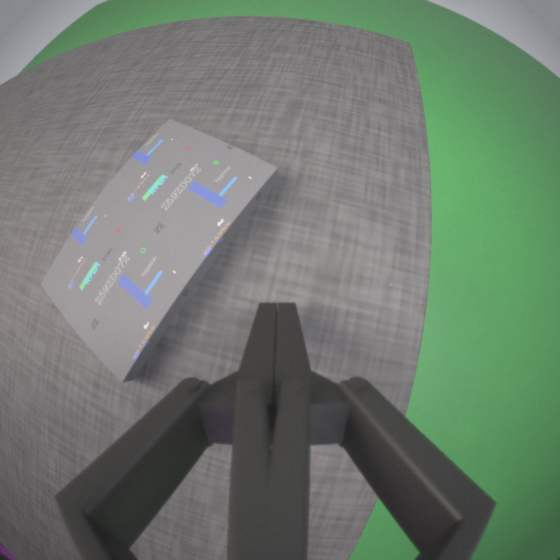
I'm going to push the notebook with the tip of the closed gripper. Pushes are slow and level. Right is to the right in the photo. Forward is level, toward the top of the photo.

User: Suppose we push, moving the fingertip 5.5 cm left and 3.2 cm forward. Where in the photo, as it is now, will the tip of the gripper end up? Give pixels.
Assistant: (169, 254)

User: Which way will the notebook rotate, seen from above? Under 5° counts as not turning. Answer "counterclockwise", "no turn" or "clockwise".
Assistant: no turn

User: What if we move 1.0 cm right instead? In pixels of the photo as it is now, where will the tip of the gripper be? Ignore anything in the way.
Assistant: (299, 318)

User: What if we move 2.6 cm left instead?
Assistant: (220, 318)

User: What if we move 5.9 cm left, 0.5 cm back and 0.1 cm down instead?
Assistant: (158, 325)

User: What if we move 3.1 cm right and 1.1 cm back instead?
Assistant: (344, 341)

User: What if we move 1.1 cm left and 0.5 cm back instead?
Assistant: (253, 329)
